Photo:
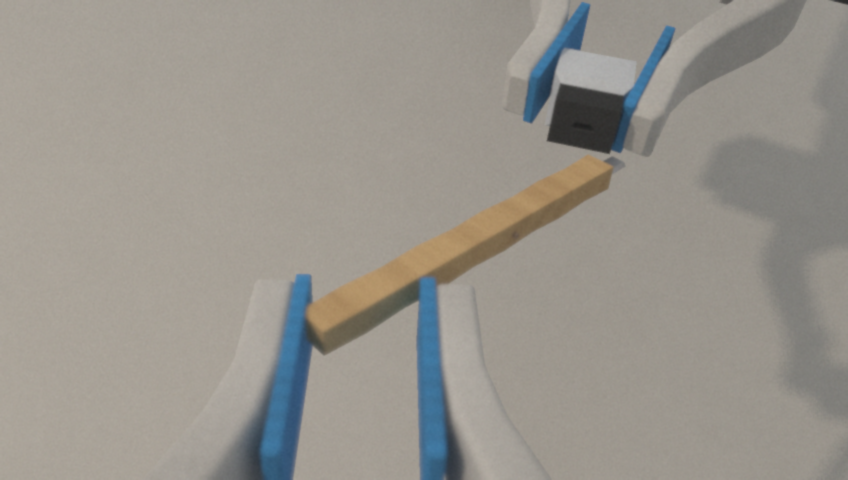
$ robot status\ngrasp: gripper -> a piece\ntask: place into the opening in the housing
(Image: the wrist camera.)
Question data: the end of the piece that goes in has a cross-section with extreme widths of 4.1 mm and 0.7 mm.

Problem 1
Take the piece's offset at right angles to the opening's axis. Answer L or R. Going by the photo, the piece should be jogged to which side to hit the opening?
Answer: L
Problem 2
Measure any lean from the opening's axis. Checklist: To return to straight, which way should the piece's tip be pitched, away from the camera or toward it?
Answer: The tip should be pitched 3° toward the camera.
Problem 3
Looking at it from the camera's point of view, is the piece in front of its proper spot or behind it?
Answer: behind
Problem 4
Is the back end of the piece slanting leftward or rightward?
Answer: It slants leftward.
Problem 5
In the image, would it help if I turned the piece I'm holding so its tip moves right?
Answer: No
